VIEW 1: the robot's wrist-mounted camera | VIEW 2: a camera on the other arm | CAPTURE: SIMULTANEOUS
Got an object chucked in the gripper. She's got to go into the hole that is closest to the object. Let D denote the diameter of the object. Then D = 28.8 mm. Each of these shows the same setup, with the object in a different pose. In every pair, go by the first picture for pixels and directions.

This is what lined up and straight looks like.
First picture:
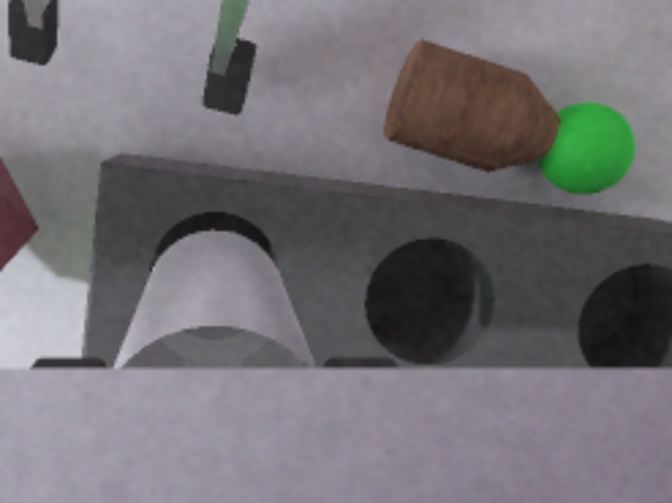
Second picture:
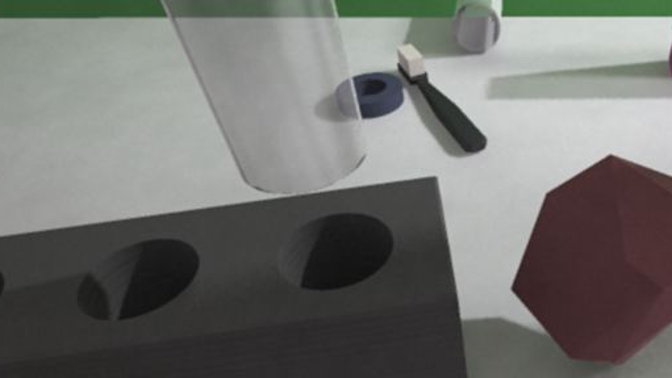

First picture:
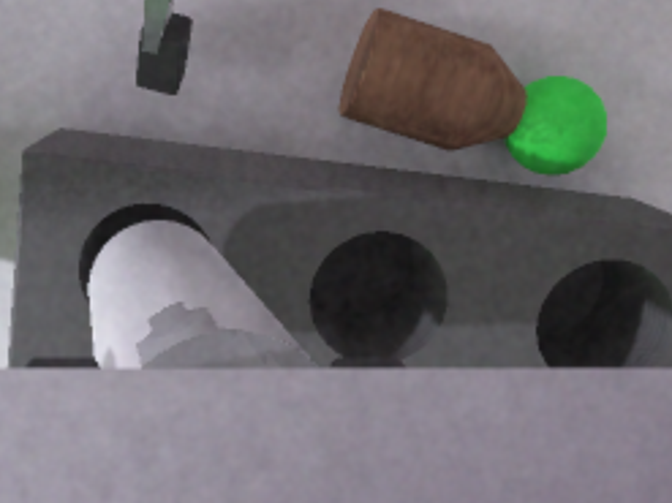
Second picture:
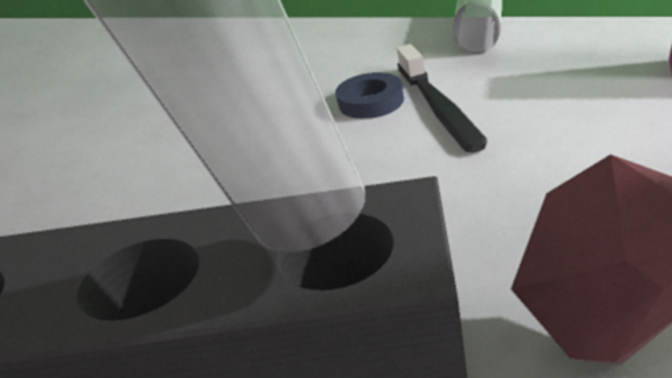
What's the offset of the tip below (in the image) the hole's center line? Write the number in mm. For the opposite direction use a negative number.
0.3

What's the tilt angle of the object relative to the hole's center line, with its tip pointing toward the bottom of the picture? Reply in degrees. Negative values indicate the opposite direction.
3

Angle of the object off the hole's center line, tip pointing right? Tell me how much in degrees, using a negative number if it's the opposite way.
-9

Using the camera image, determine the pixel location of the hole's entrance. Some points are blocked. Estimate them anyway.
[148, 272]

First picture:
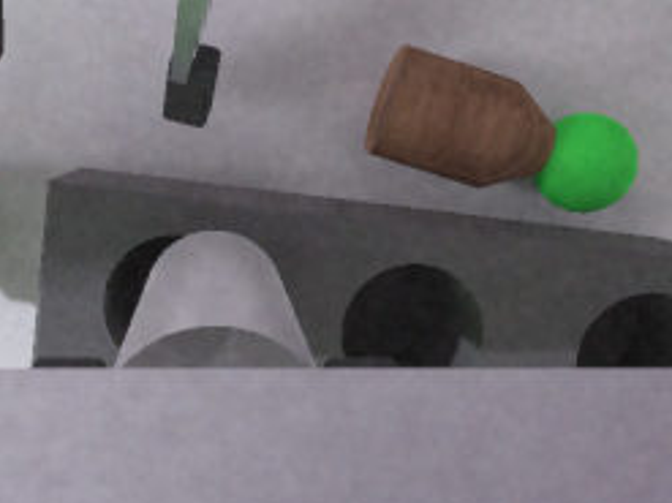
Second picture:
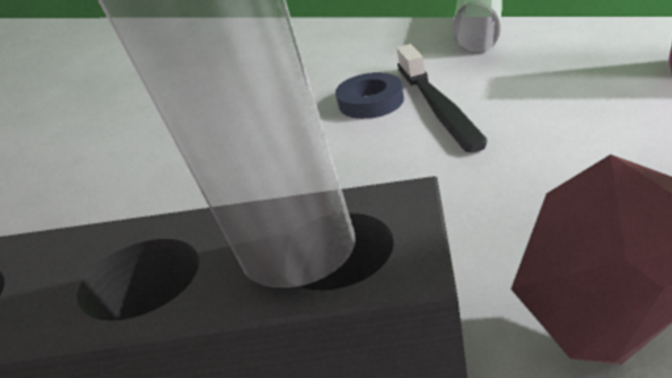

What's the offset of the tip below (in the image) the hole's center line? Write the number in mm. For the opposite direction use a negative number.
-2.7

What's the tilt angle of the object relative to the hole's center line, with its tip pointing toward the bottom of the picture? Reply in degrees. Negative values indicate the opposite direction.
0

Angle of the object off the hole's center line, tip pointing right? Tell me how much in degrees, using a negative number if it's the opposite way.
0

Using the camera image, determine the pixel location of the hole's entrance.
[175, 306]

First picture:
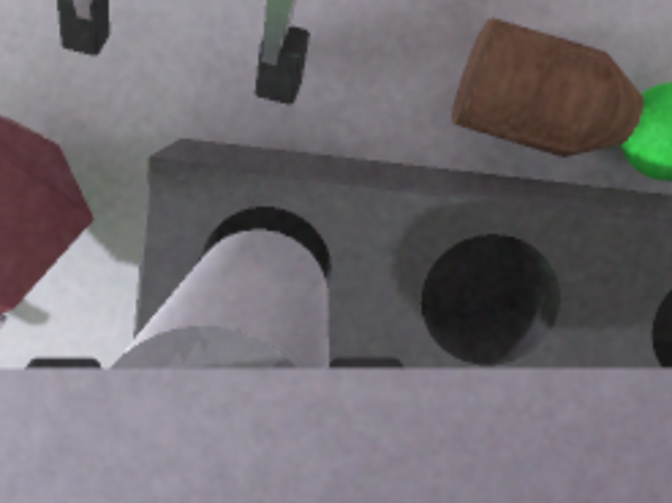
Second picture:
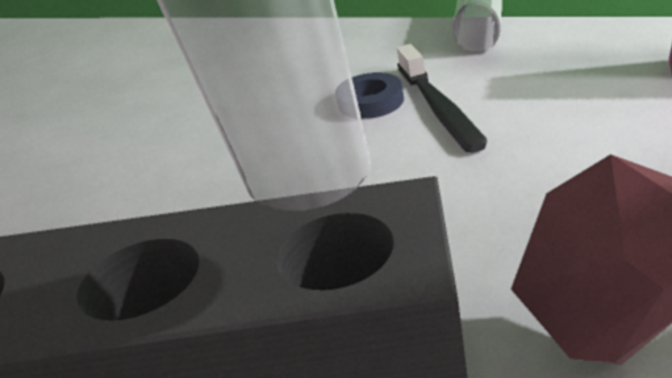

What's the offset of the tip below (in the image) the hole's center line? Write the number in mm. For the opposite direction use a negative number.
0.3

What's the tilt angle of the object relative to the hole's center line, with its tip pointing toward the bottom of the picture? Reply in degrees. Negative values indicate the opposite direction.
3

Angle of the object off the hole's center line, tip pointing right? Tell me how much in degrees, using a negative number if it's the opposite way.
0

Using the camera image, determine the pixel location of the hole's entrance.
[265, 272]

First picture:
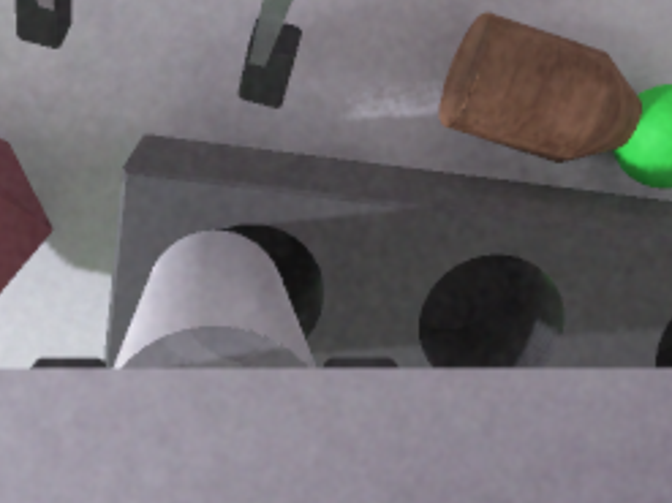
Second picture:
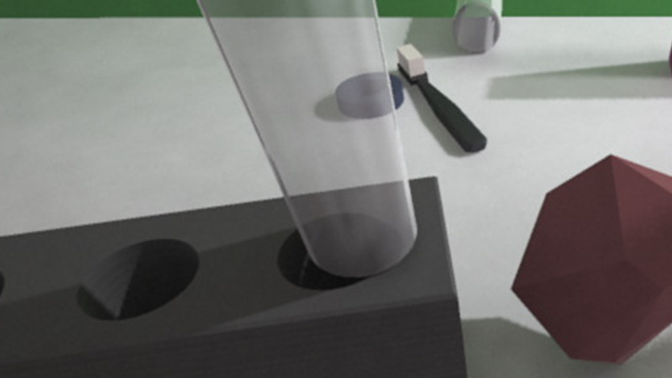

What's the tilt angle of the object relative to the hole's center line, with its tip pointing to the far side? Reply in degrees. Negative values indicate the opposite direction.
6

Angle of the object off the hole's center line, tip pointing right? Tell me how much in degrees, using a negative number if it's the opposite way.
-1

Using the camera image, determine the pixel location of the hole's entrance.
[251, 294]

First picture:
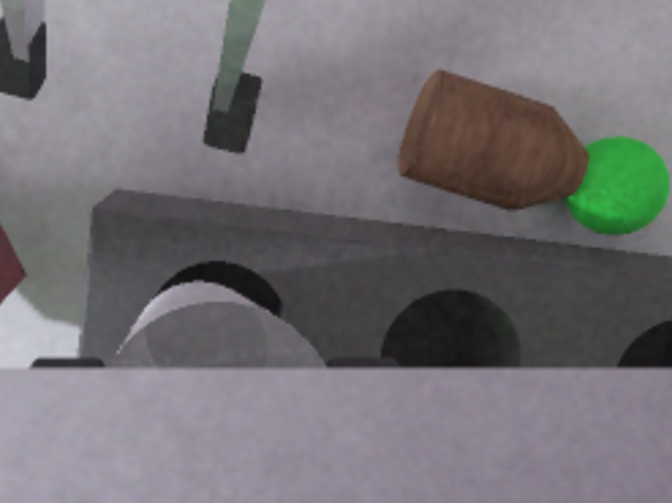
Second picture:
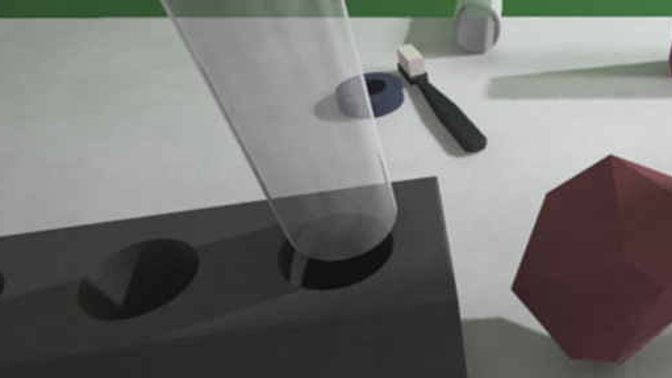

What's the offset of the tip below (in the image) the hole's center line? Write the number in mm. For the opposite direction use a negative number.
2.4

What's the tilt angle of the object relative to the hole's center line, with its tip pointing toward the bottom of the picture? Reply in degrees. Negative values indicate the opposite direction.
9

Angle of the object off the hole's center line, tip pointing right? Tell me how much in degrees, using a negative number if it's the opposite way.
-2

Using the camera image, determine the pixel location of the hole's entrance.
[216, 331]
